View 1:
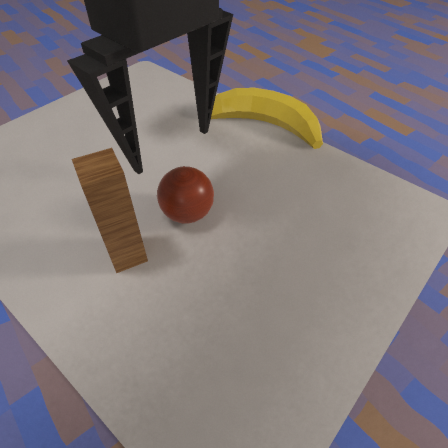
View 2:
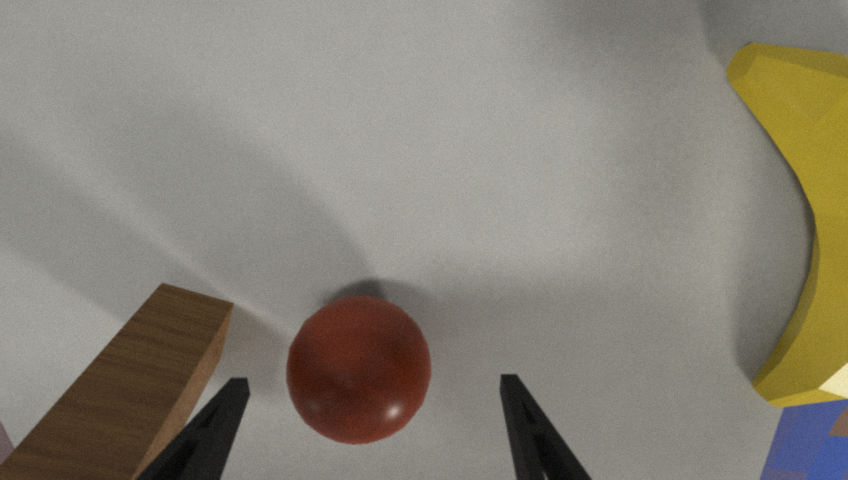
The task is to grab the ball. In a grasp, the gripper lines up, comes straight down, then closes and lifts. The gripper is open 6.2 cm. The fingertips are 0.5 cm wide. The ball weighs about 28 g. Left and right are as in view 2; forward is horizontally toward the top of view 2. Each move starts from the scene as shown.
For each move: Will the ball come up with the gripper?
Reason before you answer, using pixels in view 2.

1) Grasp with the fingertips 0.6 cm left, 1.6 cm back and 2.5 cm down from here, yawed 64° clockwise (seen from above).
Open fingertips: (307, 292) and (407, 438)
Their height above the table: 2.7 cm
Way in: clear.
The fingers overlap it by 1.8 cm from their tips.
Width at the pads: 4.2 cm
Once gripped, the pads press on it about 10° from head-on.
Weight: about 28 g
Center of mass: (359, 367), 0.2 cm horizontally from the middle of where it's gripped
The pads can hold that.
Answer: Yes.

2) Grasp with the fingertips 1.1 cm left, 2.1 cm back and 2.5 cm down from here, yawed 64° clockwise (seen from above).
Open fingertips: (293, 307) and (394, 449)
Their height above the table: 2.7 cm
Way in: clear.
The fingers overlap it by 1.8 cm from their tips.
Width at the pads: 4.2 cm
Once gripped, the pads press on it about 10° from head-on.
Weight: about 28 g
Center of mass: (359, 367), 0.4 cm horizontally from the middle of where it's gripped
The pads can hold that.
Answer: Yes.

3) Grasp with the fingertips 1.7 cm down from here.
Open fingertips: (266, 344) and (490, 341)
Their height above the table: 3.5 cm
Way in: clear.
The fingers overlap it by 0.3 cm from their tips.
They only catch its edge, so the first finger pushes it aside.
Answer: No.

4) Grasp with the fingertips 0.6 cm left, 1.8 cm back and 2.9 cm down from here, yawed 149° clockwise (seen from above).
Open fingertips: (283, 408) and (449, 324)
Their height above the table: 2.3 cm
Way in: clear.
The fingers overlap it by 2.2 cm from their tips.
Width at the pads: 4.4 cm
Once gripped, the pads press on it head-on.
Weight: about 28 g
Center of mass: (359, 367), 0.0 cm horizontally from the middle of where it's gripped
The pads can hold that.
Answer: Yes.

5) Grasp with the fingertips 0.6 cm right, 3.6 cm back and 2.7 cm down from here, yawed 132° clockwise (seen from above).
Open fingertips: (345, 466) and (471, 355)
Their height above the table: 2.5 cm
Way in: clear.
The fingers overlap it by 0.9 cm from their tips.
They only catch its edge, so the first finger pushes it aside.
Answer: No.

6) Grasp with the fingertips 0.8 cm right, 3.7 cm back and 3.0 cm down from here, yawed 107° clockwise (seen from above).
Open fingertips: (383, 475) and (436, 335)
Their height above the table: 2.2 cm
Way in: clear.
The fingers overlap it by 1.5 cm from their tips.
They only catch its edge, so the first finger pushes it aside.
Answer: No.
